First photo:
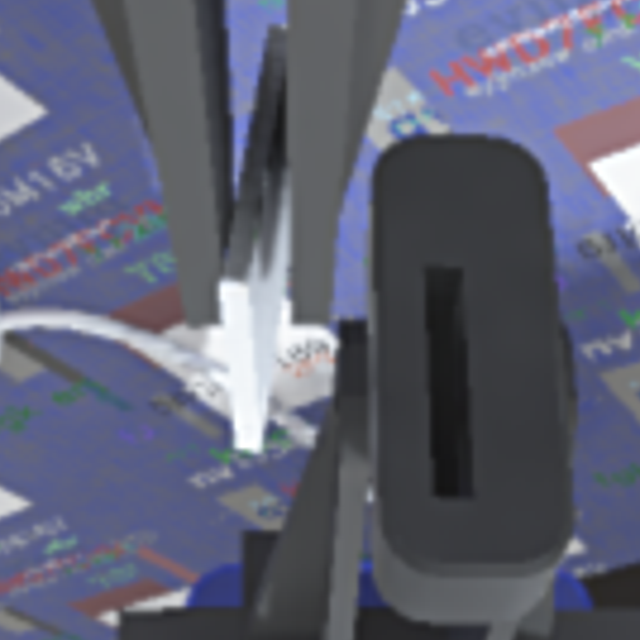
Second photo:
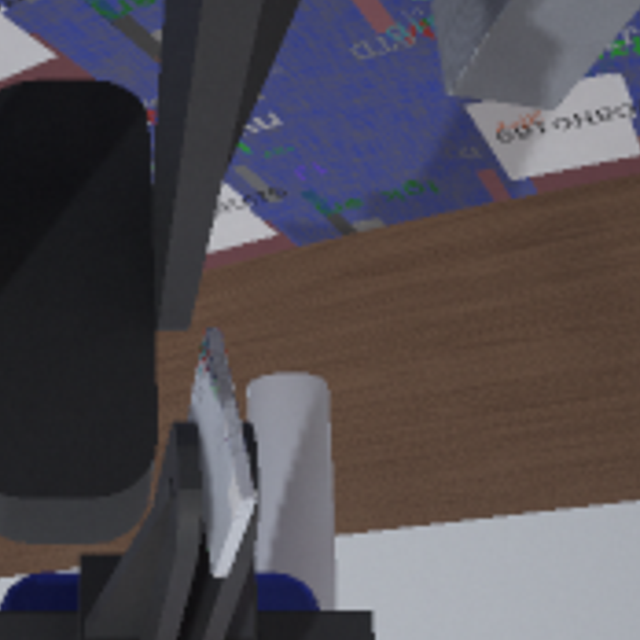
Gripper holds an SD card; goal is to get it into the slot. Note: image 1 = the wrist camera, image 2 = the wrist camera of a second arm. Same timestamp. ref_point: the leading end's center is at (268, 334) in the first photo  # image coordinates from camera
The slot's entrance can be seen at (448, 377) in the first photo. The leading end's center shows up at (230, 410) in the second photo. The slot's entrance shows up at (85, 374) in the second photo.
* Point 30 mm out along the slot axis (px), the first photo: (482, 219)
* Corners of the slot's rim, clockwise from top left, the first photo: (423, 265), (462, 266), (474, 498), (432, 497)
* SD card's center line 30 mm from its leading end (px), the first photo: (259, 160)
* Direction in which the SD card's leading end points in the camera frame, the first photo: [0.00, 0.22, 0.98]
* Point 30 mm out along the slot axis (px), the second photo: (85, 467)
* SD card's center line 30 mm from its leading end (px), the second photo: (207, 496)
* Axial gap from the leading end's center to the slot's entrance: 10 mm
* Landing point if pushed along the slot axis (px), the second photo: (239, 377)
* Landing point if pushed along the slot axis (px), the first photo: (269, 378)
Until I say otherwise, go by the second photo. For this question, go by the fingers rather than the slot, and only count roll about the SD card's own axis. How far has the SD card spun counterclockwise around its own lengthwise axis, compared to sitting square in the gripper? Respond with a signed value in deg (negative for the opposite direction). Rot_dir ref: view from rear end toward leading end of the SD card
-8
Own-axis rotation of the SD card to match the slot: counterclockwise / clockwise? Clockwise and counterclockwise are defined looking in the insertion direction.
Counterclockwise
